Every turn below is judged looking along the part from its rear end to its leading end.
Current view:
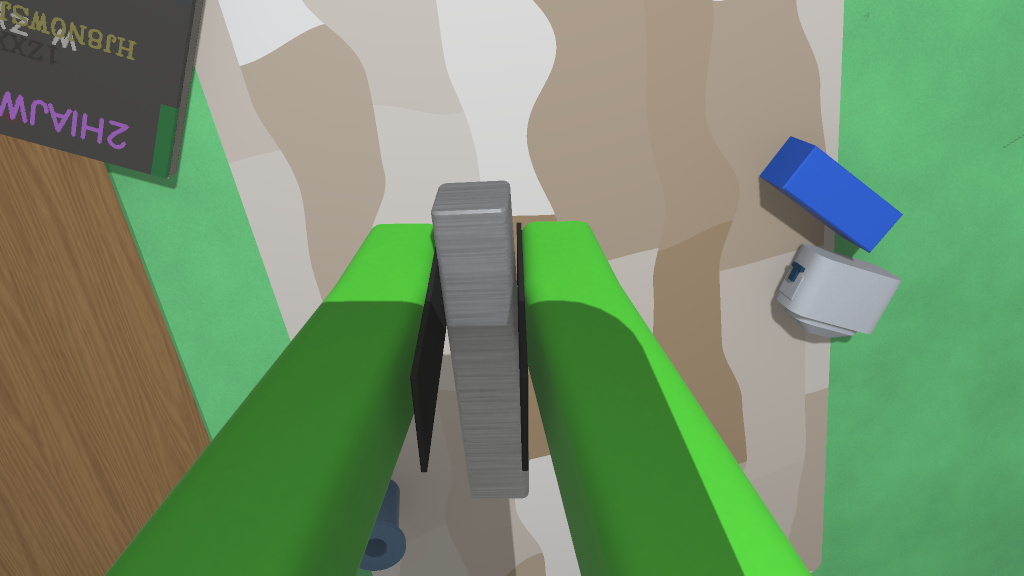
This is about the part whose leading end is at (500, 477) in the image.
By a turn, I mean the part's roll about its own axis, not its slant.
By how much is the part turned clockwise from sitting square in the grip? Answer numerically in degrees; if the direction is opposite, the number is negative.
2

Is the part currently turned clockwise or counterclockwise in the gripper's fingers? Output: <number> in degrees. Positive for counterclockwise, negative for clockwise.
-2
